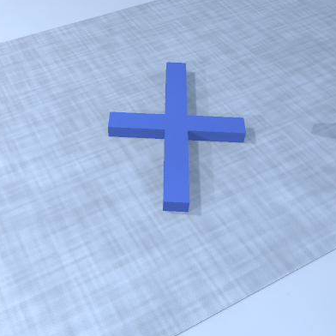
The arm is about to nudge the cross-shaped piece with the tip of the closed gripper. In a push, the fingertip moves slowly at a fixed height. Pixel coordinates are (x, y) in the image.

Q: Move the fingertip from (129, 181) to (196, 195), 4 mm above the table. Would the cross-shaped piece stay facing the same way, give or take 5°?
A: No.
